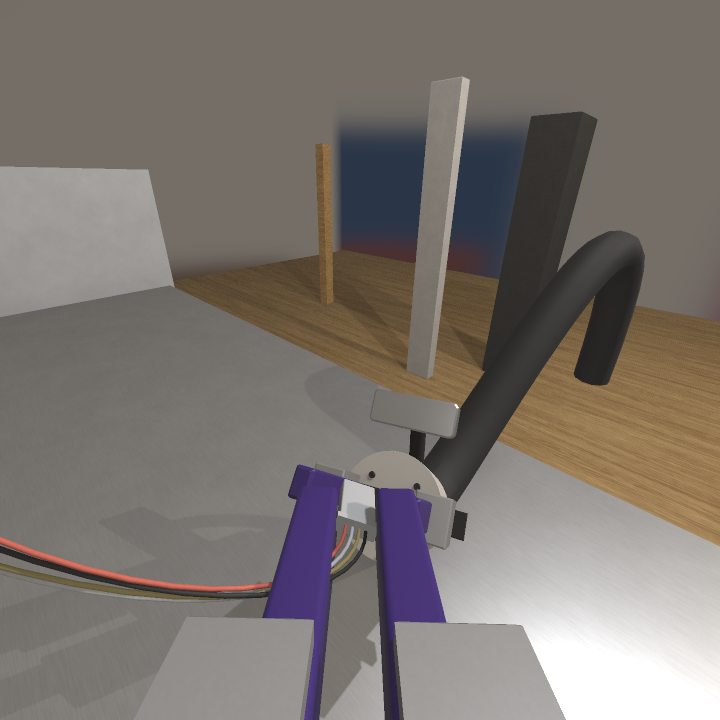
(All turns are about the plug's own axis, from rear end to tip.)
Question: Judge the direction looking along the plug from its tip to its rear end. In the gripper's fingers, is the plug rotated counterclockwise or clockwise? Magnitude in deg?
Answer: 18° counterclockwise
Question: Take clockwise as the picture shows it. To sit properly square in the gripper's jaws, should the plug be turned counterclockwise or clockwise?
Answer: counterclockwise
